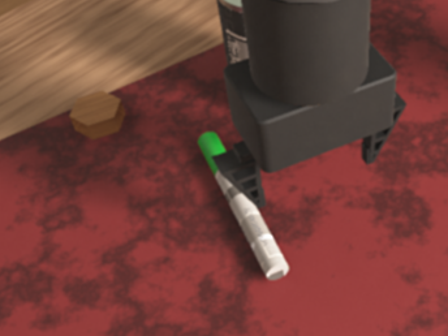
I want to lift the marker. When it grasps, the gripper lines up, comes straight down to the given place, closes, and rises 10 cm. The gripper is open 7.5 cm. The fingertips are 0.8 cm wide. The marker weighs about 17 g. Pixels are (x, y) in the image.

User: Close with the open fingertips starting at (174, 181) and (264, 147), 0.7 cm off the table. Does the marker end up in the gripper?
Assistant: Yes.
